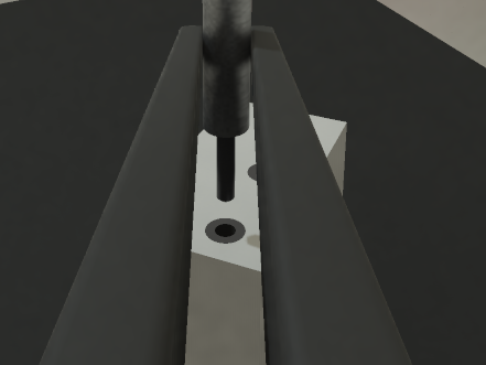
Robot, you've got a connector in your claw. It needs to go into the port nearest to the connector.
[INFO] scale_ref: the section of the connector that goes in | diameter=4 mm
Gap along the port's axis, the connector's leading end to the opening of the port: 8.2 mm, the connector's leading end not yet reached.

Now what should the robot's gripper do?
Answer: It's lined up and straight, so guide it straight in.
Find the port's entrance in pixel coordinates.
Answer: (225, 230)
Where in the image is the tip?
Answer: (225, 198)
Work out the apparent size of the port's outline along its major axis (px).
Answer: 21 px
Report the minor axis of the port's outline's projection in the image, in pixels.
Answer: 13 px
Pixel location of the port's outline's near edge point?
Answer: (225, 237)
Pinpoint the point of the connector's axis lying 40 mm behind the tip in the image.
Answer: (226, 28)
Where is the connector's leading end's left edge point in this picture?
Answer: (219, 198)
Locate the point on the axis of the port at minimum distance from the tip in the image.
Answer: (225, 198)
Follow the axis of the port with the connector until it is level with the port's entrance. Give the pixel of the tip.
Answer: (225, 230)
